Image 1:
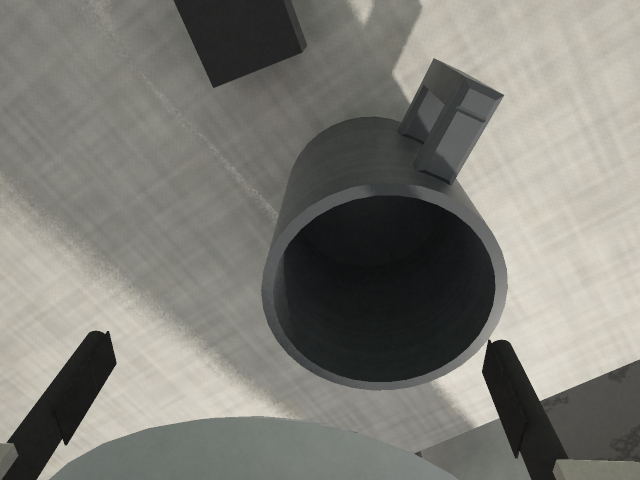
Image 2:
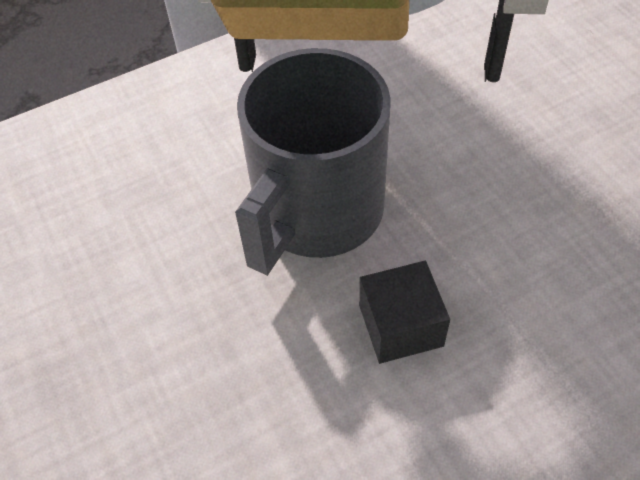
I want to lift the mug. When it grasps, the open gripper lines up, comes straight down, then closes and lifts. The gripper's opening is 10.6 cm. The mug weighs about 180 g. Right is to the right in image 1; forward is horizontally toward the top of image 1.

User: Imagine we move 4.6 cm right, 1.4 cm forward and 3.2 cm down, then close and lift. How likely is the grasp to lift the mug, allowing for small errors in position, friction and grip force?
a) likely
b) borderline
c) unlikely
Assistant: c

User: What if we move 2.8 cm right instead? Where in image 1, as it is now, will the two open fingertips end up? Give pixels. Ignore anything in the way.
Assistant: (210, 349) and (586, 358)

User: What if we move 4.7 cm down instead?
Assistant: (165, 266) and (449, 271)

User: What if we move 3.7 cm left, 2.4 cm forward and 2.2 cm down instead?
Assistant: (9, 237) and (353, 243)
